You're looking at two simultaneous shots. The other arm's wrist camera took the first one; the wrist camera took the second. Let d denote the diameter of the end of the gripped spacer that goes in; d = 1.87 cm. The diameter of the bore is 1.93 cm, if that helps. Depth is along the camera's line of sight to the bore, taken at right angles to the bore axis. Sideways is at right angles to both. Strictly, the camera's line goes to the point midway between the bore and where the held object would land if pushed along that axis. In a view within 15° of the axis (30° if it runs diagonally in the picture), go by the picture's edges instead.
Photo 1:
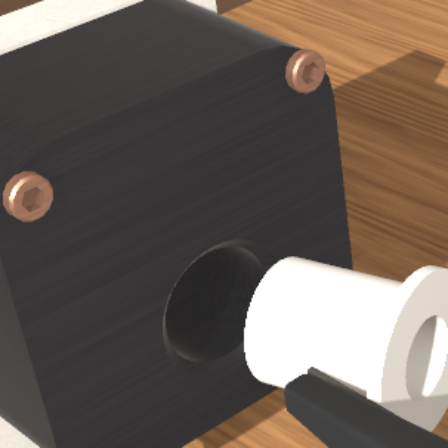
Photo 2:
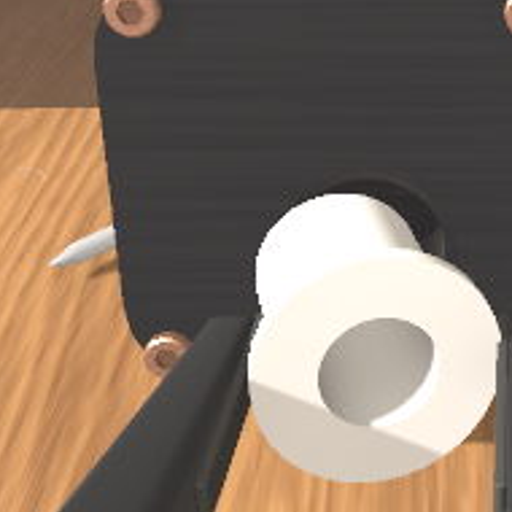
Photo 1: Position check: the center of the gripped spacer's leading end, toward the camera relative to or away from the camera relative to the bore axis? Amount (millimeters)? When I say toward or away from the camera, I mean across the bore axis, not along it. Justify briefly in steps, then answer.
Photo 1: leading end at [282, 320], bore at [224, 309]
Photo 2: leading end at [338, 269], bore at [368, 253]
Let g be the gap along the axis, d the offset away from photo 1's camera, and s the offset downward in photo 1
s ≈ -3.0 mm
In photo 1 it looks 7.8 mm out along the axis: 0.72 g + 0.7 d + 0.01 s = 7.8
In photo 2 it looks -2.9 mm across the axis (right is positive): 0.79 d - 0.62 s = -2.9
Solving: g = 16.7 mm, d = -6.0 mm
Answer: toward, 6.0 mm
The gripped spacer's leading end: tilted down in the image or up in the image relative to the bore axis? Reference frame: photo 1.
down
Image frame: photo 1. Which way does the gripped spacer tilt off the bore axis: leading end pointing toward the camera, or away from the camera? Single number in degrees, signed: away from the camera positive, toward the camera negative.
-10
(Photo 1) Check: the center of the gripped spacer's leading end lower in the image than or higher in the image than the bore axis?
higher
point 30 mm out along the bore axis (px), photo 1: [357, 388]
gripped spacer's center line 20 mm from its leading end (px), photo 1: [403, 352]
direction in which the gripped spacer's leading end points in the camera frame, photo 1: [-0.90, -0.23, 0.37]
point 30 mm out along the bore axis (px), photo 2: [340, 382]
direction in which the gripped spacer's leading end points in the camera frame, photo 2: [-0.30, -0.34, 0.89]
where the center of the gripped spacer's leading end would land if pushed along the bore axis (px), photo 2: [354, 206]
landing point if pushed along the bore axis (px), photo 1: [210, 278]
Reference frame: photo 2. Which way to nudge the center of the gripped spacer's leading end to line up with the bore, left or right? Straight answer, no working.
right
